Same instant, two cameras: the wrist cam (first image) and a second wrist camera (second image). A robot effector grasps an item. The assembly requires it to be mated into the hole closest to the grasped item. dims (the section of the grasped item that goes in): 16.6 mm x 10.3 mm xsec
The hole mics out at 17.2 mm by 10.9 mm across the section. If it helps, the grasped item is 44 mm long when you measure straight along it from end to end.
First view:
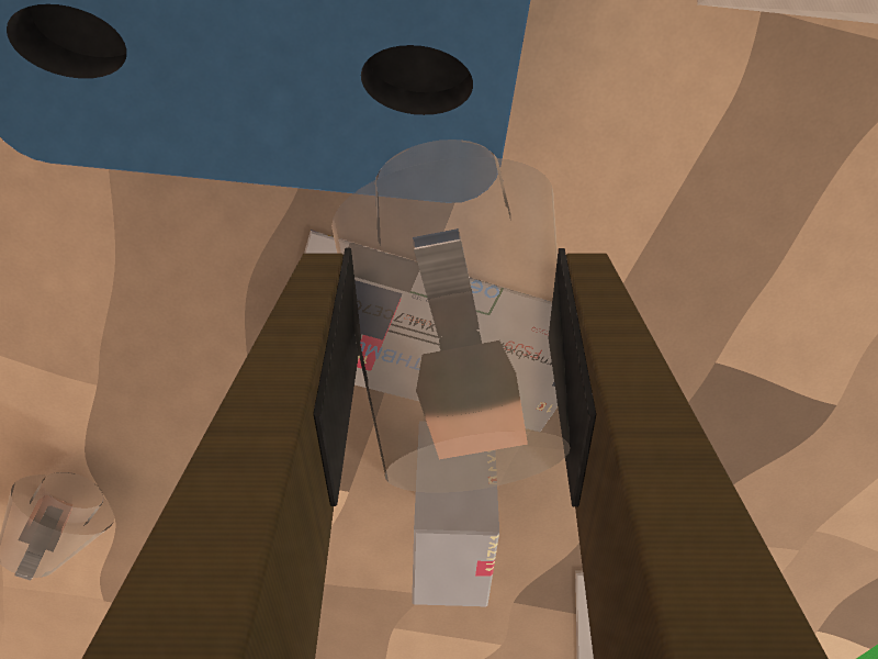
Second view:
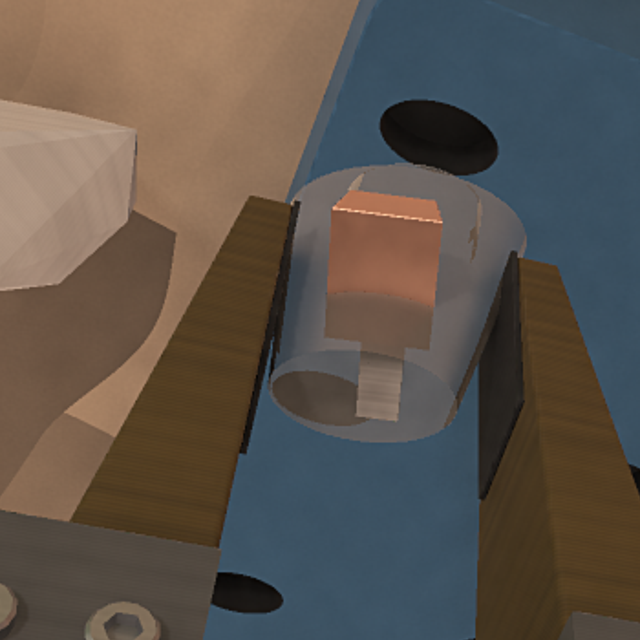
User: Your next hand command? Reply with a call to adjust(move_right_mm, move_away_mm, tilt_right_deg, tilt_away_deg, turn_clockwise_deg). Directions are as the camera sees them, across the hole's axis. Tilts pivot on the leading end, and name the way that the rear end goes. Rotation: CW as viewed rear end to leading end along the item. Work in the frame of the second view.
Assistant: adjust(2.7, 3.6, 4, 8, 16)

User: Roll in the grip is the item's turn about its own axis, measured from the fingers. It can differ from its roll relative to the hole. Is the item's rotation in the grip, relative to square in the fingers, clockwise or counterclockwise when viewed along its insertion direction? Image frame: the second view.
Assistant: Counterclockwise

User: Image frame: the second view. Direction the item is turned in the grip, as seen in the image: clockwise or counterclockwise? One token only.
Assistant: counterclockwise

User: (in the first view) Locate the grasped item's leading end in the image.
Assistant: x=436, y=172

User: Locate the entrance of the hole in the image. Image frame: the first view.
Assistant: x=417, y=81

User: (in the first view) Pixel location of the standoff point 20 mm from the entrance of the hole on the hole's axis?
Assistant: x=411, y=143

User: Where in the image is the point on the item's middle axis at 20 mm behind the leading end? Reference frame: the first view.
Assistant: x=451, y=278

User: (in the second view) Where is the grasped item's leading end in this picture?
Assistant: x=415, y=201

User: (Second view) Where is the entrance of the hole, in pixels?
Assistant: x=439, y=138

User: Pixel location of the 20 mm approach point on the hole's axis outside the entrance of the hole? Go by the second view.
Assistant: x=435, y=217

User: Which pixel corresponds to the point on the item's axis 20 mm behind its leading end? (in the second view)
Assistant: x=395, y=275

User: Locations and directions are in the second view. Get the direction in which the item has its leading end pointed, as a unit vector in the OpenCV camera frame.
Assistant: [0.04, -0.49, 0.87]

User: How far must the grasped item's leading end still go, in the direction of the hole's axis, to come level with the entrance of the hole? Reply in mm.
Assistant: 22.2 mm

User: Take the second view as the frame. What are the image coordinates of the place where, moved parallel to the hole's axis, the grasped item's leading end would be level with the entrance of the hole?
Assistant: x=421, y=114

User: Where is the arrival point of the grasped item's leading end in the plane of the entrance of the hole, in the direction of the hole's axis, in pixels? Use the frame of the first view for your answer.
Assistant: x=439, y=99

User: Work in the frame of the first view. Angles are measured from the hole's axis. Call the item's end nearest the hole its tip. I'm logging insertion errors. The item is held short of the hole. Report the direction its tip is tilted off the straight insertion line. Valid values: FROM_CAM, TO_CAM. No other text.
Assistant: TO_CAM

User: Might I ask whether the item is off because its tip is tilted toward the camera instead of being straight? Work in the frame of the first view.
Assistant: Yes
